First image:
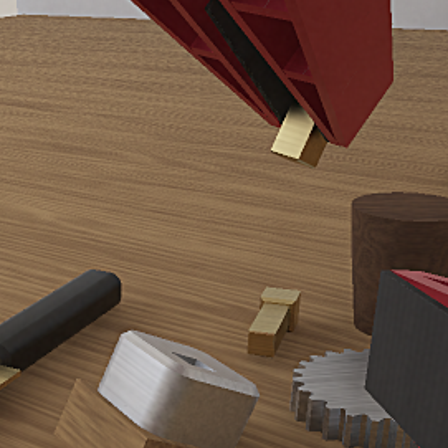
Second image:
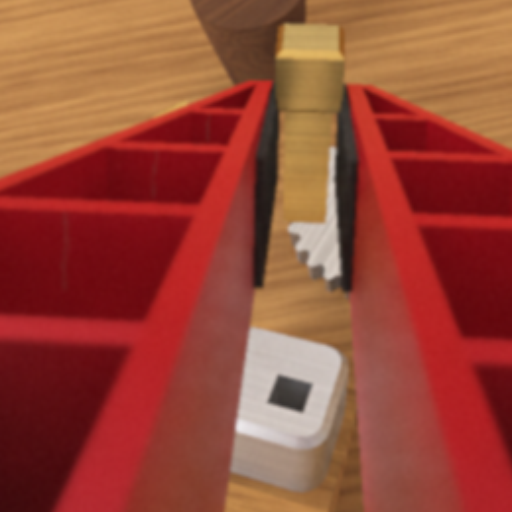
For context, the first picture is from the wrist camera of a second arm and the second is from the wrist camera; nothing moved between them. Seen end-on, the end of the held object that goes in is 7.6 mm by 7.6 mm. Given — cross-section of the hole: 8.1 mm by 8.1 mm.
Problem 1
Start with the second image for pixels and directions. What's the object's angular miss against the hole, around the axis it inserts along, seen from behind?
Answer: 14.7 degrees counterclockwise
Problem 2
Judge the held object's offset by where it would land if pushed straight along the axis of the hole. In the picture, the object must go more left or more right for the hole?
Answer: More left
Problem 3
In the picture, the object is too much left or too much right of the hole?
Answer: Too much right
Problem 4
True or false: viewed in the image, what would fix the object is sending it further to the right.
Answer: False
